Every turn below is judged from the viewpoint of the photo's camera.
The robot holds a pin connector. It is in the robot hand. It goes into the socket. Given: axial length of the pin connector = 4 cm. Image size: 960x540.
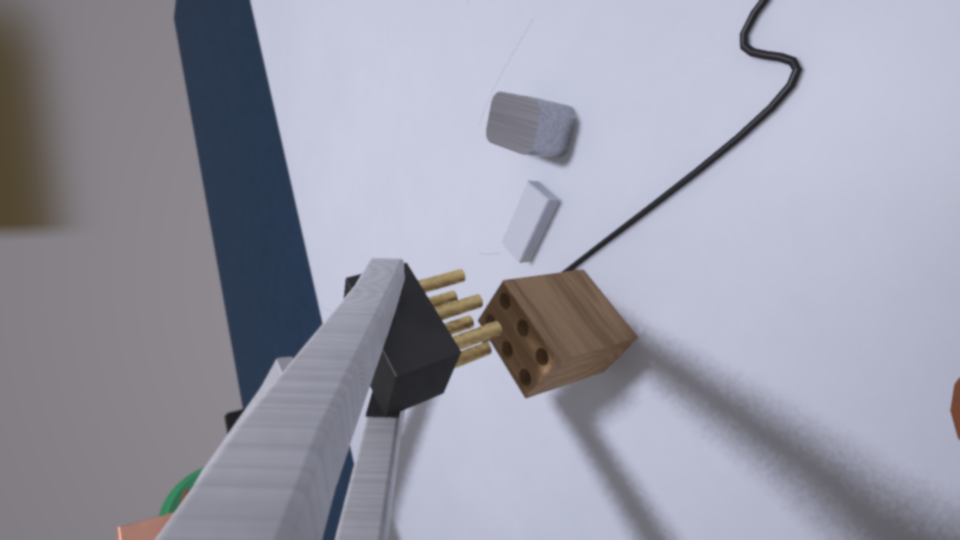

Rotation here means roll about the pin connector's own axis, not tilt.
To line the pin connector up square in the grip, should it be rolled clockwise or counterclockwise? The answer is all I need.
counterclockwise
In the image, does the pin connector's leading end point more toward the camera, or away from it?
away
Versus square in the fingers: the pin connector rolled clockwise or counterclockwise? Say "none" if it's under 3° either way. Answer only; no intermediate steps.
clockwise
